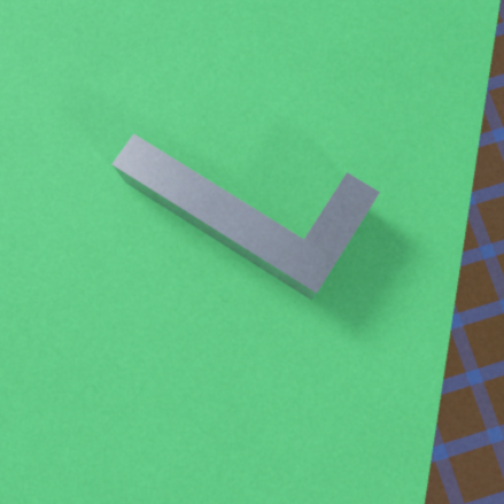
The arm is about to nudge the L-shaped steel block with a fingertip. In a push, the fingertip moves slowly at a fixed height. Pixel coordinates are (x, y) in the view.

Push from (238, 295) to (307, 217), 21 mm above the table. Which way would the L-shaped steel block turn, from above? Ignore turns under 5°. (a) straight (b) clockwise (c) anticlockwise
c
